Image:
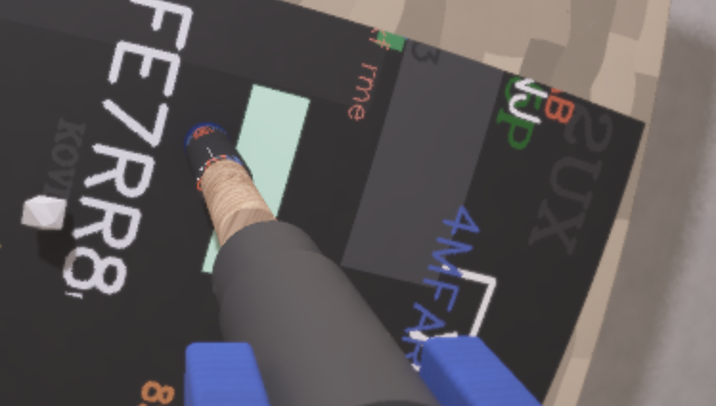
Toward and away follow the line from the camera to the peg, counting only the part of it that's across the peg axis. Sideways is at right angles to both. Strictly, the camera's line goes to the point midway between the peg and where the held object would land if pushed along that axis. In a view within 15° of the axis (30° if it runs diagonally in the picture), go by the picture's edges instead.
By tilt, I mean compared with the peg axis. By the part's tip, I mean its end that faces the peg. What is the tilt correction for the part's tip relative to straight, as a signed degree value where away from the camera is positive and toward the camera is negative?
+3.7°
